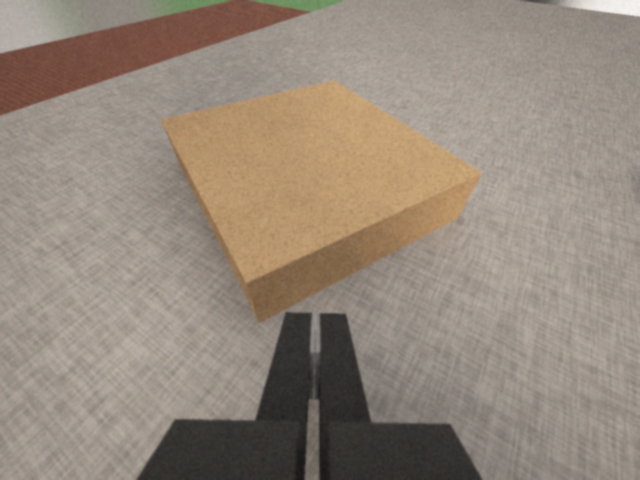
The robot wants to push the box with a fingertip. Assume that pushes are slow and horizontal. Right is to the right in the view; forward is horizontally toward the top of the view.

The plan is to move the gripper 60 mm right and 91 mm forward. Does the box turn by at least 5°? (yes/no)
yes

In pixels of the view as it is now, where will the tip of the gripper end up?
(423, 176)

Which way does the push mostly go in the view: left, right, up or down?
up

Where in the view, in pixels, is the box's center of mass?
(307, 168)

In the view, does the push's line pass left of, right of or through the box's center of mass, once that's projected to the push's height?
Right of it
